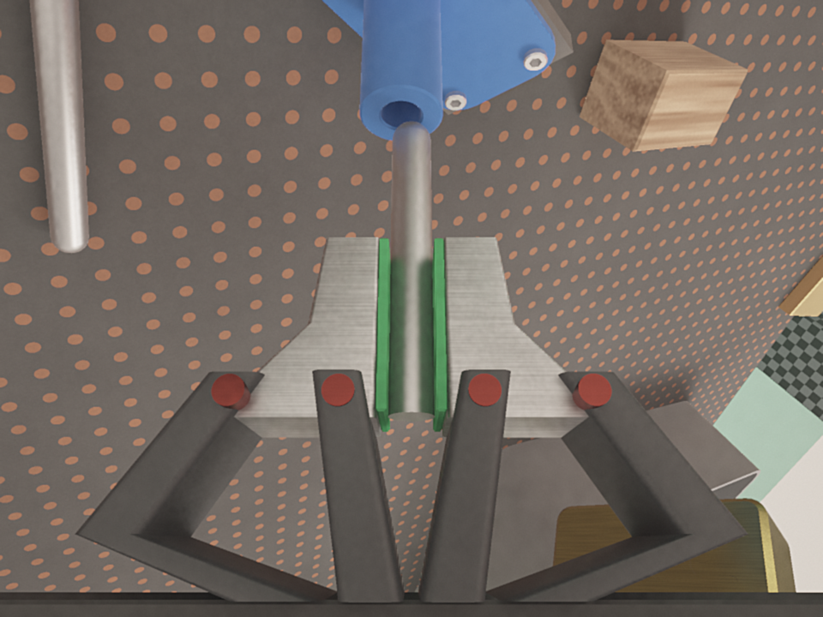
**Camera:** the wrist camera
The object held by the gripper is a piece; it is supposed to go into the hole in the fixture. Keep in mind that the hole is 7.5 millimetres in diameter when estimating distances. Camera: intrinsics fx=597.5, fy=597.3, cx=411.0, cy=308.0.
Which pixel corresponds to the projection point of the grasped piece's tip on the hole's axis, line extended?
[401, 117]
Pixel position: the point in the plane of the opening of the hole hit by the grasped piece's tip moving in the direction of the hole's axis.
[411, 125]
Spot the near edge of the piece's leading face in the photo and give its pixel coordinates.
[411, 120]
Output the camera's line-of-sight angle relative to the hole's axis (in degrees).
50°
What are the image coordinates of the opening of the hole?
[401, 116]
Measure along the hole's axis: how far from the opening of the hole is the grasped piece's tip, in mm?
0.2 mm
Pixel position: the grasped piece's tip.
[411, 126]
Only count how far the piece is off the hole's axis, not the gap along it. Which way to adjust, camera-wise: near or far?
Near.
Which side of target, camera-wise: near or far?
Far.
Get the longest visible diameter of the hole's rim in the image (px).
40 px
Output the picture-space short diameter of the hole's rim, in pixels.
27 px
